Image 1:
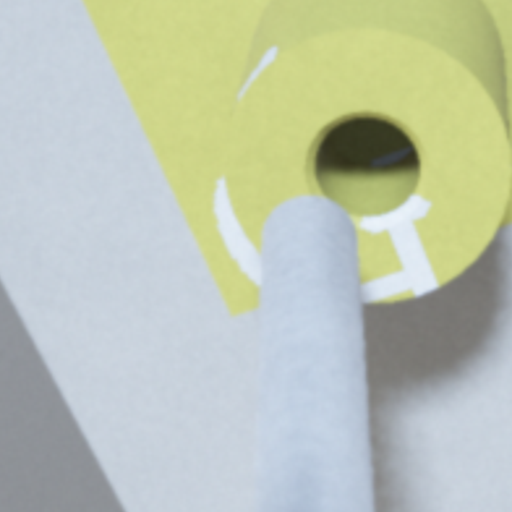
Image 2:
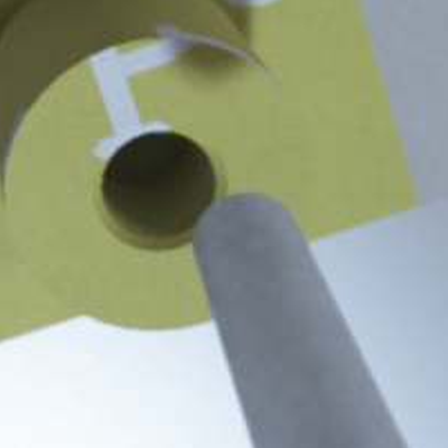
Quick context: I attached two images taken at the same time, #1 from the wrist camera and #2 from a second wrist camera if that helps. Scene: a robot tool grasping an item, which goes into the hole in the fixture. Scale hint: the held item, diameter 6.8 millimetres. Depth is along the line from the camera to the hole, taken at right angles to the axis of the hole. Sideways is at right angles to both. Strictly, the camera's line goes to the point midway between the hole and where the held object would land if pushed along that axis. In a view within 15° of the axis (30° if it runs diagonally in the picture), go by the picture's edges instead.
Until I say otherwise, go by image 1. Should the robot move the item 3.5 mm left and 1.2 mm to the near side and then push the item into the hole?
Not yet. That move goes the wrong way. Swing the item's rear end 4.4° left, pivoting on its leading end. Move the item 3.5 mm right and 1.2 mm to the near side. Then slide it straight in.
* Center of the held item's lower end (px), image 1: [309, 239]
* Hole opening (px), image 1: [367, 171]
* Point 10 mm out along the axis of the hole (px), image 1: [361, 224]
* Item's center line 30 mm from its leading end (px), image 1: [313, 466]
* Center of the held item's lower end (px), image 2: [246, 242]
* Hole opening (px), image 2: [160, 188]
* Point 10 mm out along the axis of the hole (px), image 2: [185, 244]
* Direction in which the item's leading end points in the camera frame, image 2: [0.07, -0.23, 0.97]
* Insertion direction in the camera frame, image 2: [0.00, -0.26, 0.97]
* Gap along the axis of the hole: 11.2 mm
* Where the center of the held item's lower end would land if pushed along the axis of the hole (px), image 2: [212, 179]
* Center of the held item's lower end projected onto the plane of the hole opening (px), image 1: [319, 179]

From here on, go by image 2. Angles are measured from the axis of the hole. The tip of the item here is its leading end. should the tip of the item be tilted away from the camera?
no
